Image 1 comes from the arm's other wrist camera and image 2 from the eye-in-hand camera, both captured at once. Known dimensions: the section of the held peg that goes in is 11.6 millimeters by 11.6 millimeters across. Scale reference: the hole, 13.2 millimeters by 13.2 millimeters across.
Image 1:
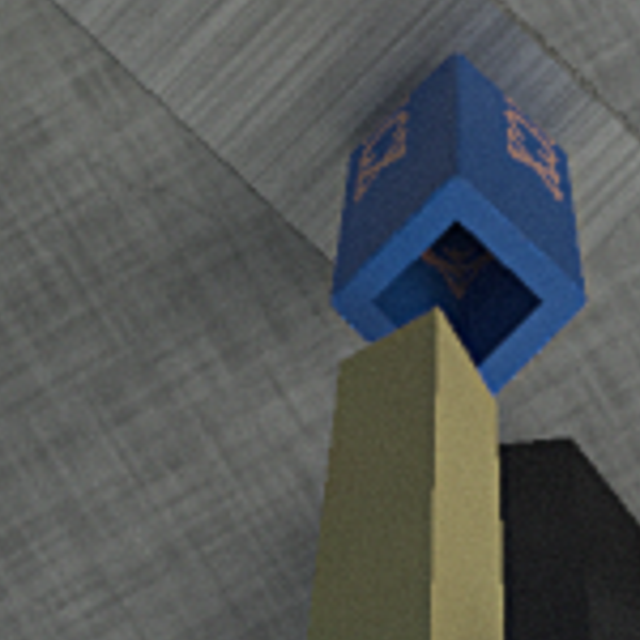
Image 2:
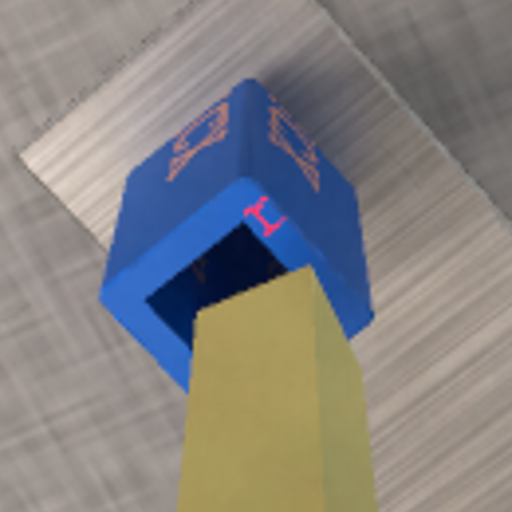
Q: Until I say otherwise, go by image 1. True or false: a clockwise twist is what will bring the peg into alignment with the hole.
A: False
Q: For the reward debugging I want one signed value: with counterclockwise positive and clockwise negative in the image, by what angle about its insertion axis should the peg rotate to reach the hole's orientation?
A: 16°
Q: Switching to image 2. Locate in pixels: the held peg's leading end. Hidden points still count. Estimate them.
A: (279, 340)
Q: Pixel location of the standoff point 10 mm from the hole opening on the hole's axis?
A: (234, 352)
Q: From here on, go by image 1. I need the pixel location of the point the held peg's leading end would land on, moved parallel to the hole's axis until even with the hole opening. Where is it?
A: (420, 322)
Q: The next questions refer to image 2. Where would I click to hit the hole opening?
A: (236, 307)
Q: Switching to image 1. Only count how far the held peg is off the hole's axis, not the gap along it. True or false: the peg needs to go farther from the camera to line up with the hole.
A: False
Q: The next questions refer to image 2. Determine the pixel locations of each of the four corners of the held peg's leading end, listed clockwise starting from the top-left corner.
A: (196, 312), (310, 264), (361, 368), (249, 414)
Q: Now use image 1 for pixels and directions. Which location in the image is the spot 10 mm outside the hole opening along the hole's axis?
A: (457, 355)
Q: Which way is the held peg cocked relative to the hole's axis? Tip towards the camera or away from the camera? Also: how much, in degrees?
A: 0 degrees
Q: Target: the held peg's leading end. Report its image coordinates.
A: (417, 382)
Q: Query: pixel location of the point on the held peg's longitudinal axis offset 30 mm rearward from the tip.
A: (409, 590)
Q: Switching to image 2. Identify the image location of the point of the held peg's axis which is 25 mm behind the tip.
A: (281, 482)
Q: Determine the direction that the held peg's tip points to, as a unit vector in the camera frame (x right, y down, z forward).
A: [0.02, -0.29, 0.96]
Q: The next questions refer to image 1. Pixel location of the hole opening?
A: (457, 302)
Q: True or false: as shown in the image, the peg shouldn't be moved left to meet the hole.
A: True
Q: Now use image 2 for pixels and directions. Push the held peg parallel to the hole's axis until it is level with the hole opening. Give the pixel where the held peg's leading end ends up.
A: (278, 290)
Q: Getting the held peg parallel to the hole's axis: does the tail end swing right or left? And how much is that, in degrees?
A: 0 degrees
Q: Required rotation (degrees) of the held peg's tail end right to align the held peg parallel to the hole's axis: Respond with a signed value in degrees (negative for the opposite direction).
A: 0
